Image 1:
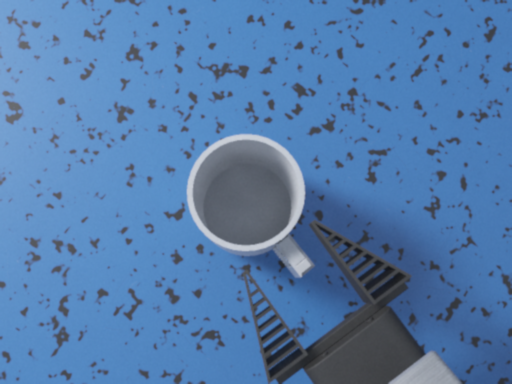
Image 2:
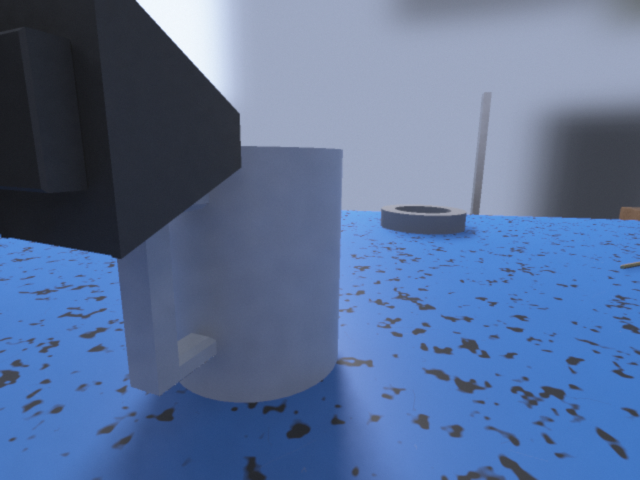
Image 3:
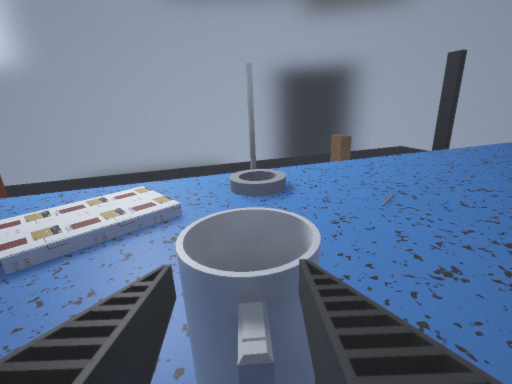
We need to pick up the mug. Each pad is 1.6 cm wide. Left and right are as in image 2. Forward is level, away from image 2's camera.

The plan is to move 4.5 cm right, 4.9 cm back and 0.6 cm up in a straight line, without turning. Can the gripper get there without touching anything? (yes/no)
yes
